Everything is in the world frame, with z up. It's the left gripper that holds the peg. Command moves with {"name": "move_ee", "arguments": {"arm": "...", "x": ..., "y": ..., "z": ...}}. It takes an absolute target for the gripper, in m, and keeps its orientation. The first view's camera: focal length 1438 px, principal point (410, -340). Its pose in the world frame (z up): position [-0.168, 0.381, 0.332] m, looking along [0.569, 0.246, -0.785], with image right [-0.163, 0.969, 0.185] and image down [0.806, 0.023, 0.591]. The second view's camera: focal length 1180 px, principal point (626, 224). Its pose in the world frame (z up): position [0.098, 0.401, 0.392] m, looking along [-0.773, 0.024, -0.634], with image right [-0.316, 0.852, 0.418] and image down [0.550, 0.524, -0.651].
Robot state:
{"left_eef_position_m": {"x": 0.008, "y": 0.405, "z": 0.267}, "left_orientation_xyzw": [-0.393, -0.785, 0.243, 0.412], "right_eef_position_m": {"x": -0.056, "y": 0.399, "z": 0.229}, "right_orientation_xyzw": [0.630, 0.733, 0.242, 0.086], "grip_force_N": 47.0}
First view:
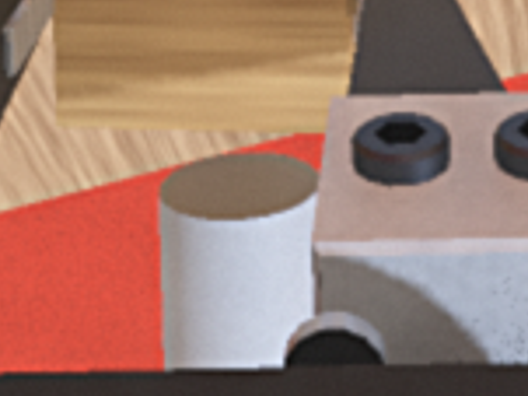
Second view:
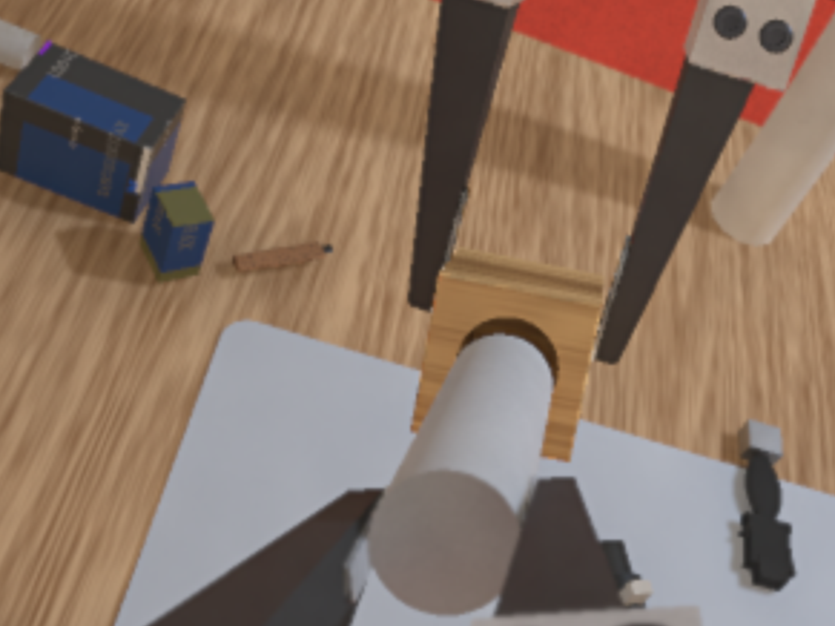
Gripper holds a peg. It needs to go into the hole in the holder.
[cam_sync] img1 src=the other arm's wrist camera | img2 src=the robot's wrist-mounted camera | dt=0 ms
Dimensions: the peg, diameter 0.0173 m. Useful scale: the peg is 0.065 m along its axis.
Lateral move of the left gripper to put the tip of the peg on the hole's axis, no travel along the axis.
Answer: {"name": "move_ee", "arguments": {"arm": "left", "x": 0.008, "y": 0.405, "z": 0.267}}
